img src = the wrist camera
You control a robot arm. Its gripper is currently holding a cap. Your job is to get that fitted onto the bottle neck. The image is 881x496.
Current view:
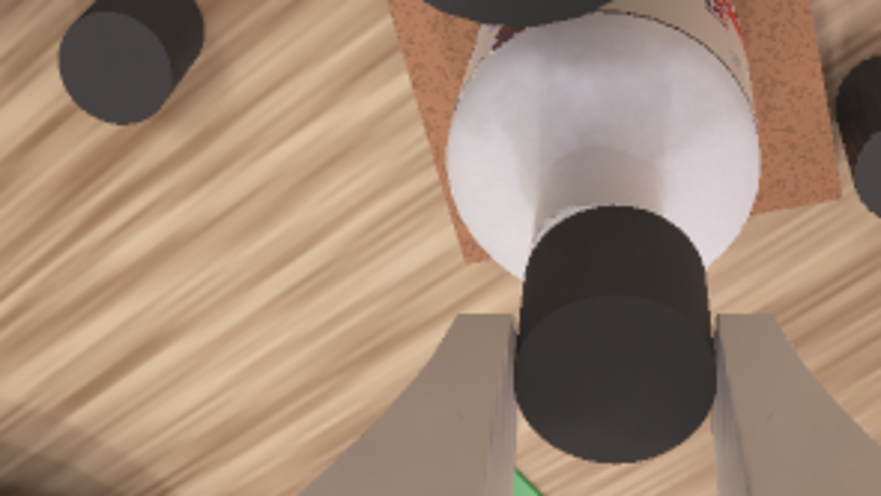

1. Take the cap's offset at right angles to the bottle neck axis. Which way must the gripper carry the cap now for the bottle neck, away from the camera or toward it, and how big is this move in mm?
Away from the camera, 5.4 mm.
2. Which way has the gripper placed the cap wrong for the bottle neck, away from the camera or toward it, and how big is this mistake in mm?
Toward the camera, 5.4 mm.
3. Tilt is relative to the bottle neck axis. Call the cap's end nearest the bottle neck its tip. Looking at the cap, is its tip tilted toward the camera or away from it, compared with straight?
away
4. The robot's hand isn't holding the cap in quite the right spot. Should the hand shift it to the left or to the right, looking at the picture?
It should shift it to the left.
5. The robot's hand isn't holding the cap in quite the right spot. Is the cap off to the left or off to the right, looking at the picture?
It's off to the right.
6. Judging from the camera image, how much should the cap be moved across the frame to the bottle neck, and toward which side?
2.4 mm toward the left
